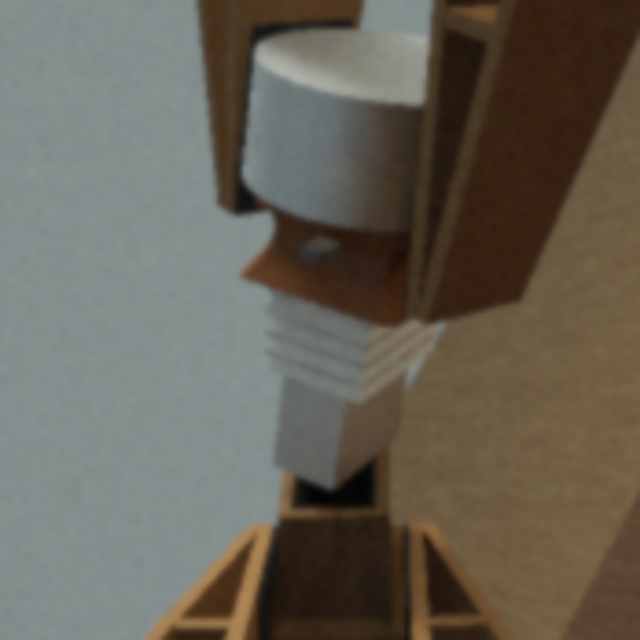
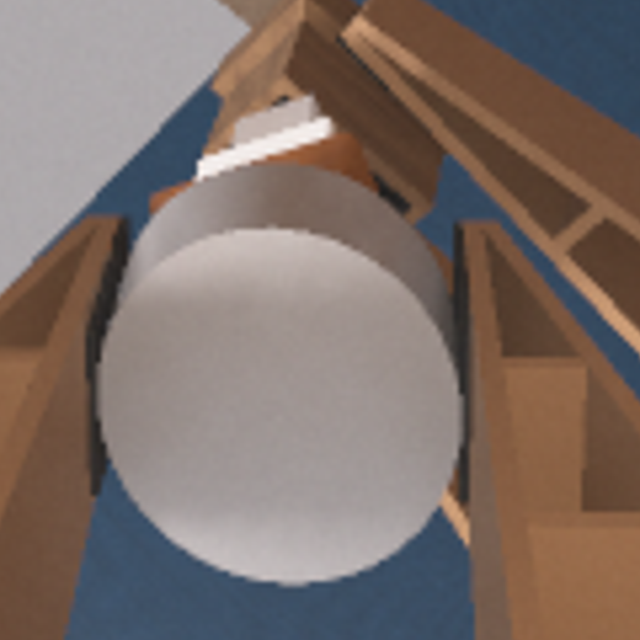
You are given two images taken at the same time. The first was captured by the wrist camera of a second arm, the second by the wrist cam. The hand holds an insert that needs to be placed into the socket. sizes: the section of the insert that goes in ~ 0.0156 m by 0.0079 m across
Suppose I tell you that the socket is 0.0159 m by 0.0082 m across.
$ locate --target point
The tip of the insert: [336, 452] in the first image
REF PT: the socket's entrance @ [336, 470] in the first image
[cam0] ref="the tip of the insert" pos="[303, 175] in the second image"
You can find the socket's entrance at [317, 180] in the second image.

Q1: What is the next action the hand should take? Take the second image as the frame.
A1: Swing the insert's rear end 5° to the left and 7° further from the camera, pivoting on its tip. Roll it 28° anticlockwise, as seen from its rear end. Shift the insert 1.5 mm to the right and 0.8 mm further from the camera. Then guide it straight in.
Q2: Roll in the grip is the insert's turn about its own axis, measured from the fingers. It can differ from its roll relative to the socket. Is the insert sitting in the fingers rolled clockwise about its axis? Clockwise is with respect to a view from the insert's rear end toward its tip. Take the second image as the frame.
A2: No
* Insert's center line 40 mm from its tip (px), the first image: [382, 122]
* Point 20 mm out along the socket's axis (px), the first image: [330, 310]
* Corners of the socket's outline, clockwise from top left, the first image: [304, 437], [372, 436], [371, 505], [296, 506]
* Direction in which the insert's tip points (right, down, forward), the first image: [-0.13, 0.91, 0.39]
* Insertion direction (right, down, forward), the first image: [0.02, 0.92, 0.38]
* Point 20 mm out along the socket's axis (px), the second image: [285, 286]
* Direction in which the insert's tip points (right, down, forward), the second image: [0.03, -0.25, 0.97]
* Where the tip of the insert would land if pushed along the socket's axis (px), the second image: [305, 168]
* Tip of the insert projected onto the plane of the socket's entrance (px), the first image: [337, 462]
